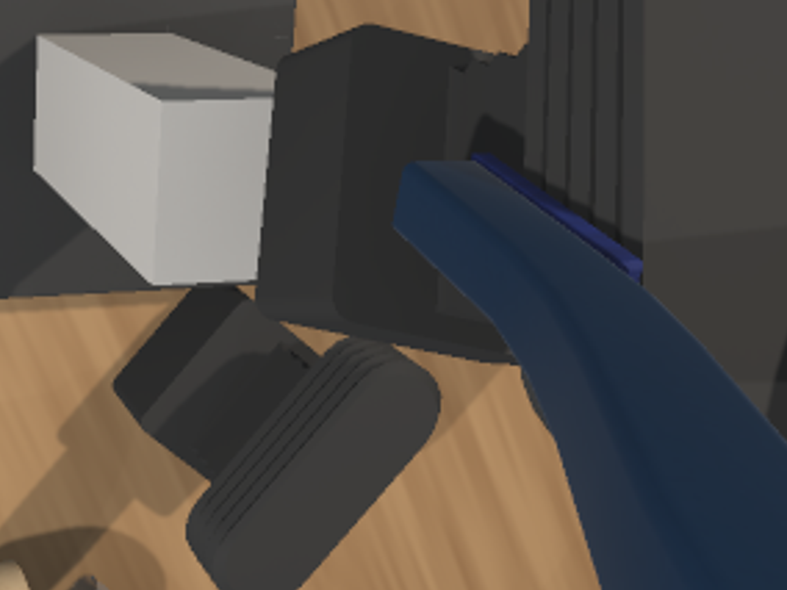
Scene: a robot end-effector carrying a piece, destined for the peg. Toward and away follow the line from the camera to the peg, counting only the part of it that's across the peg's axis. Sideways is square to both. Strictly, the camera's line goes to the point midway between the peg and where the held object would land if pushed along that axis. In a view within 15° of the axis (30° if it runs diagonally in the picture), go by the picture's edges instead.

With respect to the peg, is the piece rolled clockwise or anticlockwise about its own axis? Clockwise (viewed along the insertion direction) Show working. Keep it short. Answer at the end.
Across its leading end, its midline runs from (377, 341) to (394, 79)
Matched to the peg, that would run from (408, 343) to (365, 76)
So it's rolled about 14° clockwise
Answer: clockwise
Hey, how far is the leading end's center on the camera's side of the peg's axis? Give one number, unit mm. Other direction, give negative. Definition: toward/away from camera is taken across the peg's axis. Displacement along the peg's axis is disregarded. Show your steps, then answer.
Leading end at (386, 206), peg at (247, 191)
Gap along the axis ≈ 8.8 mm
Pushed straight on, it lands at (346, 186)
Its miss has a component of 82.6 px further from the camera
Scale that way ≈ 6.8 px/mm
Offset = 82.6 / 6.8 = 12.1 mm
Answer: -12.1
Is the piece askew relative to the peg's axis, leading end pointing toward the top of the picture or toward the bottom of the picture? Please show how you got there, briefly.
Leading end at (386, 206)
30 mm back along its center line: (579, 180)
If it were straight, that would be at (570, 300)
The difference has a component of 110.9 px toward the top of the picture
At about 10.36 px/mm, that's 110.9 / 10.36 = 10.7 mm
Its rear end leans asin(10.7 / 30) = 21° that way, so its leading end points toward the bottom of the picture
Answer: down
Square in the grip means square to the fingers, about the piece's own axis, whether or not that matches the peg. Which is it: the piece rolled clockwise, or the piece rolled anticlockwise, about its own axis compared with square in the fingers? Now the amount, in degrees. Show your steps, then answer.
Across its leading end, its midline runs from (377, 341) to (394, 79)
Square in the fingers, that would run from (403, 344) to (370, 76)
So it's rolled about 12° clockwise
Answer: 12° clockwise
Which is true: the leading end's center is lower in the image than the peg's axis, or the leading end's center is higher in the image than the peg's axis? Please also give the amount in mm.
6.9 mm higher
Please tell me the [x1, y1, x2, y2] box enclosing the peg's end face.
[152, 96, 342, 285]
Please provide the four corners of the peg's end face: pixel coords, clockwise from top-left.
(161, 101), (342, 96), (328, 276), (152, 285)
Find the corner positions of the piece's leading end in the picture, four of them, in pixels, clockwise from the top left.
(276, 51), (508, 106), (499, 366), (251, 316)
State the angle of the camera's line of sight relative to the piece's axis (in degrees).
36
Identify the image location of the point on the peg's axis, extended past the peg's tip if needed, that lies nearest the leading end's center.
(281, 212)
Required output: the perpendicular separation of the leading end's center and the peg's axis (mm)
14.0
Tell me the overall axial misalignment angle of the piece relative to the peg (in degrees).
23
